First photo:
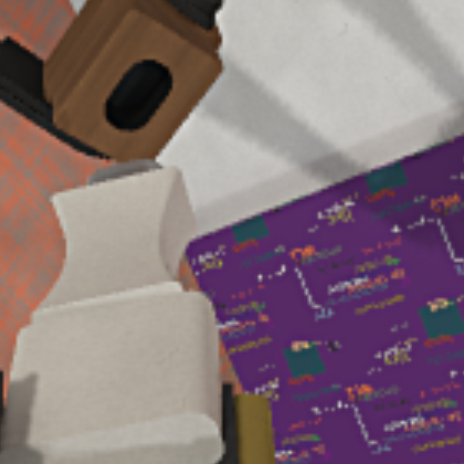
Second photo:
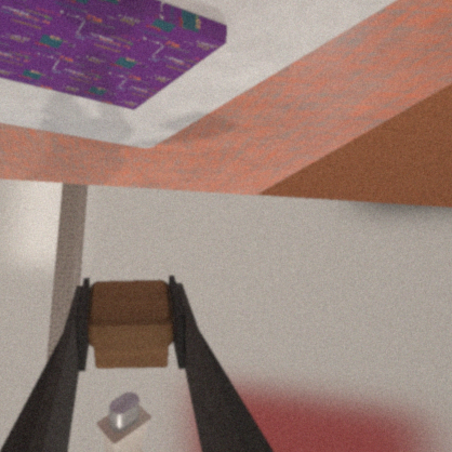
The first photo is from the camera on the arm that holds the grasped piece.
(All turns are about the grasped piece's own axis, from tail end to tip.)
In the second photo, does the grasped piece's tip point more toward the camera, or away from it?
Toward
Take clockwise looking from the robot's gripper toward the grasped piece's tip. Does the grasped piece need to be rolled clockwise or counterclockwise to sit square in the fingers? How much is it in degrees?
19° clockwise
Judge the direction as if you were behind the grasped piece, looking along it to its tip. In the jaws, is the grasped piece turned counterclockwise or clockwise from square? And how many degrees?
19° counterclockwise
